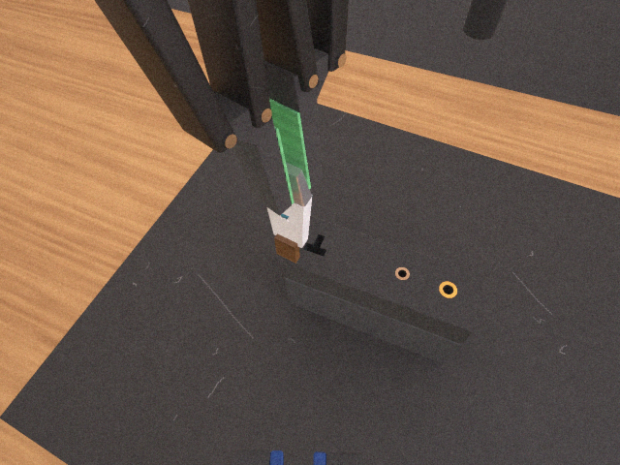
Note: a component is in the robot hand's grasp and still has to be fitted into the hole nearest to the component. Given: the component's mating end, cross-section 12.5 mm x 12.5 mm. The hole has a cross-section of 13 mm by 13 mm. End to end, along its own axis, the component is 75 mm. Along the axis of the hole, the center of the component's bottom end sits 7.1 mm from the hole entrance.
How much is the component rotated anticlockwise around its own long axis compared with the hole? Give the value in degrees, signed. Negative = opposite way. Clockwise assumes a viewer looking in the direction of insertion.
-6

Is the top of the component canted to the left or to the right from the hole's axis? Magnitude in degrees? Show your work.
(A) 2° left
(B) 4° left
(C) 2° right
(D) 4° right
Bottom at x=292, y=252
30 mm back along its center line: x=289, y=224
If it were straight, that would be at x=287, y=225
The difference has a component of 2.0 px to the right
At about 1.97 px/mm, that's 2.0 / 1.97 = 1.0 mm
Its top leans asin(1.0 / 30) = 2° that way, so its bottom points to the left
Final answer: C

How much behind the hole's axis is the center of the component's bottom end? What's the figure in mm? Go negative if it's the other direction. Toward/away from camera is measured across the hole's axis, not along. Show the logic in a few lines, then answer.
Bottom at x=292, y=252, hole at x=317, y=243
Gap along the axis ≈ 7.1 mm
Pushed straight in, it lands at x=293, y=258
Its miss has a component of 12.1 px toward the viewer
Scale that way ≈ 1.49 px/mm
Offset = 12.1 / 1.49 = 8.1 mm
Final answer: -8.1
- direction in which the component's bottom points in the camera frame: [0.00, 0.52, 0.86]
